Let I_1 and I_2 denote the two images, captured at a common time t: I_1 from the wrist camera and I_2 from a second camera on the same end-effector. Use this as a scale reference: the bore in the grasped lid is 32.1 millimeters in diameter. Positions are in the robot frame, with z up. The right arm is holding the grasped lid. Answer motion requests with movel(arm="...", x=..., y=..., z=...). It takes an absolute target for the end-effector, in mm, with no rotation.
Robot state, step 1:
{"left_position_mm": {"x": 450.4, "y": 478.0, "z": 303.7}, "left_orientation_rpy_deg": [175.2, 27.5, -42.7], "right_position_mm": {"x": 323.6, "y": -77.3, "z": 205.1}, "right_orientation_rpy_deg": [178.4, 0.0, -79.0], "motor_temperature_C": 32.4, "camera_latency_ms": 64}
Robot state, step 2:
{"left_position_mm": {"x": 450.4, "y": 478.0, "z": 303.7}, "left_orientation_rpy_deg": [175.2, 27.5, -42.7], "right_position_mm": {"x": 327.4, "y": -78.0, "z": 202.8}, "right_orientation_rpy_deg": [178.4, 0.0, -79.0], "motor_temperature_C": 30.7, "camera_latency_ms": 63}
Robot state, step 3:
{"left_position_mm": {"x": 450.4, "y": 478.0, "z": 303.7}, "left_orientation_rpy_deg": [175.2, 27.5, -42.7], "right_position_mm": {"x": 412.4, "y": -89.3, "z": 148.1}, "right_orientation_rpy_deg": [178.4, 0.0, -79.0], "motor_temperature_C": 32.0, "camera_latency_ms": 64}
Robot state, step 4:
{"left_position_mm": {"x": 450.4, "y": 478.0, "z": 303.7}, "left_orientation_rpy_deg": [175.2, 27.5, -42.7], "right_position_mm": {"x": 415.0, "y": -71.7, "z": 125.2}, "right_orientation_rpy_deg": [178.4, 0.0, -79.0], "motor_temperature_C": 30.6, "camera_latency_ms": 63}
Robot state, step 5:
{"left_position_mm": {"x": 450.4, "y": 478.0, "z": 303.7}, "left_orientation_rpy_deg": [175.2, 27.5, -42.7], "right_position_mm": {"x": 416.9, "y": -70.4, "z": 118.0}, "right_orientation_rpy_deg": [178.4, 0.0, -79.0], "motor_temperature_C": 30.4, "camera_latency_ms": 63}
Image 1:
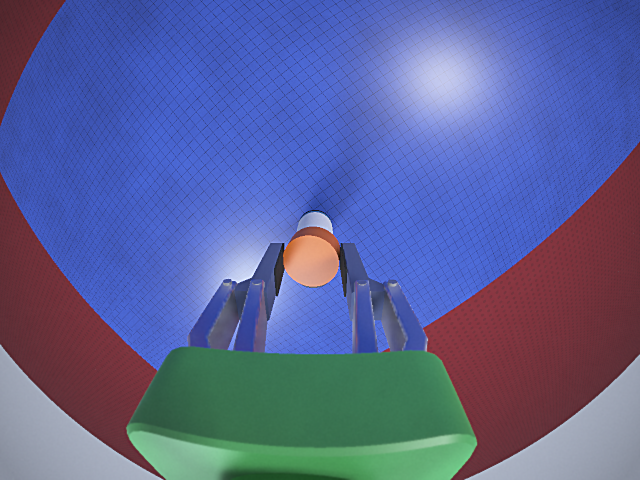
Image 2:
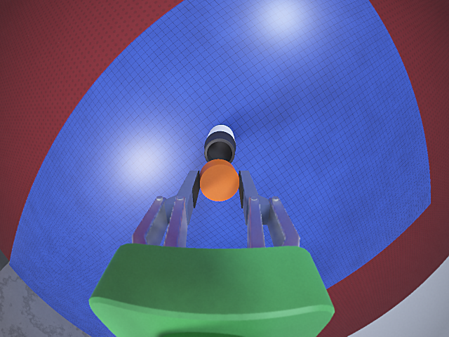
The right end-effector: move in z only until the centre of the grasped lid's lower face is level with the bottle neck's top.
movel(arm="right", x=416.9, y=-70.4, z=108.8)
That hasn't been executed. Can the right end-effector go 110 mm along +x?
movel(arm="right", x=526.9, y=-70.4, z=118.0)
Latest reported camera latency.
63 ms
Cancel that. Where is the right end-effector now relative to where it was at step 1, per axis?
{"x": 93.3, "y": 6.9, "z": -87.1}
